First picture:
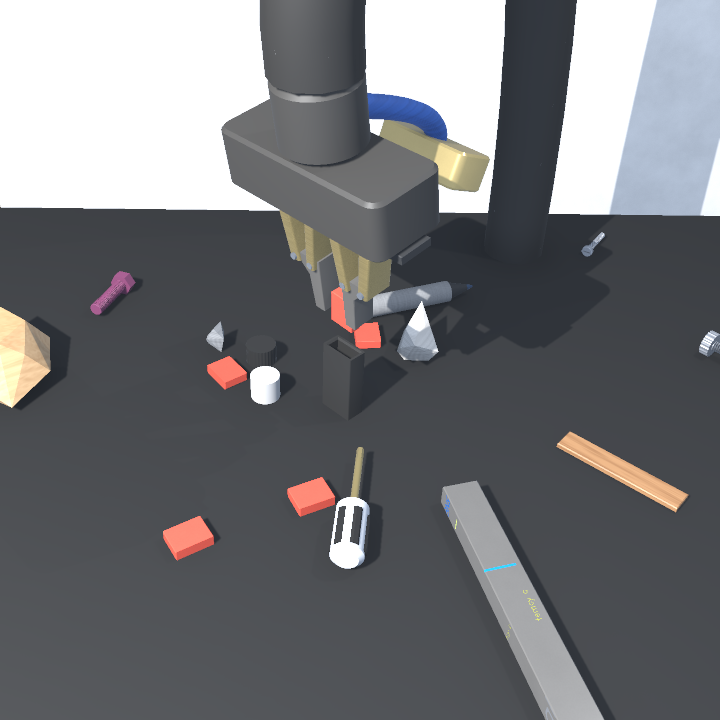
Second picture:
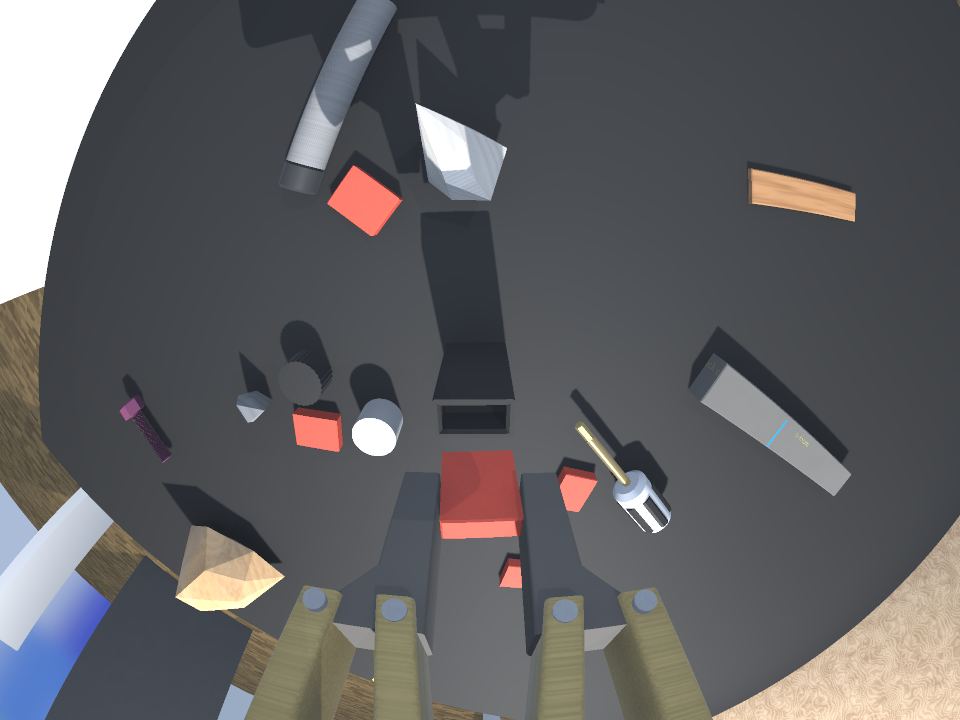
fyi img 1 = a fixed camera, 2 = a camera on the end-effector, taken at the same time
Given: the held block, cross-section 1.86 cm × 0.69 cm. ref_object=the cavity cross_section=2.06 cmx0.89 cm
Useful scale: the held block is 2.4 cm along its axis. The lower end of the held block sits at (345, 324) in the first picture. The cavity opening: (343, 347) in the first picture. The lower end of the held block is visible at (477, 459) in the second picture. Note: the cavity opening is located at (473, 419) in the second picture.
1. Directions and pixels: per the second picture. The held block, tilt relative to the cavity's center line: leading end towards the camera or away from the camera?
towards
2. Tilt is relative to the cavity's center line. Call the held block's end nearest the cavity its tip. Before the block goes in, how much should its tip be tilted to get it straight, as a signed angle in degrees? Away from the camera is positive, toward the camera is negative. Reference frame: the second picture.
+5°
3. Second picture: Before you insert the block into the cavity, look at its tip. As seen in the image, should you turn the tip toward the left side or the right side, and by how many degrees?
The right side, 3 degrees
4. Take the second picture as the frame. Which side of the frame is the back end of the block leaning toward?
Right
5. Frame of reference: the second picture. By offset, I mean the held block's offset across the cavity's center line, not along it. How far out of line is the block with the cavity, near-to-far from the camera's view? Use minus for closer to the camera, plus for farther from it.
+0.6 mm
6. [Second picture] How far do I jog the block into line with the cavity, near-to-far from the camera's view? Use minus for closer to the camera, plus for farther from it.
-0.6 mm
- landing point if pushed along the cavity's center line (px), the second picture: (477, 421)
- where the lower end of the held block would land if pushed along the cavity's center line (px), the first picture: (344, 349)
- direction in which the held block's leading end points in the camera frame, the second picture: [-0.05, -0.46, 0.88]
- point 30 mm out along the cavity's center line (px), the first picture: (345, 310)
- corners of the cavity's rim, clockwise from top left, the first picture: (328, 343), (337, 338), (359, 351), (350, 357)
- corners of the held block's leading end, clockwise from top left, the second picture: (444, 452), (510, 450), (509, 466), (445, 468)
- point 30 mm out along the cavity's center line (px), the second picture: (471, 480)
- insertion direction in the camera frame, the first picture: [-0.04, 0.79, 0.62]
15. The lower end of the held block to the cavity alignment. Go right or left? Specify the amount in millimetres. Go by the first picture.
0.4 mm left
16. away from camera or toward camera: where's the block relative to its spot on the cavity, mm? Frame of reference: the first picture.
toward camera, 1.4 mm
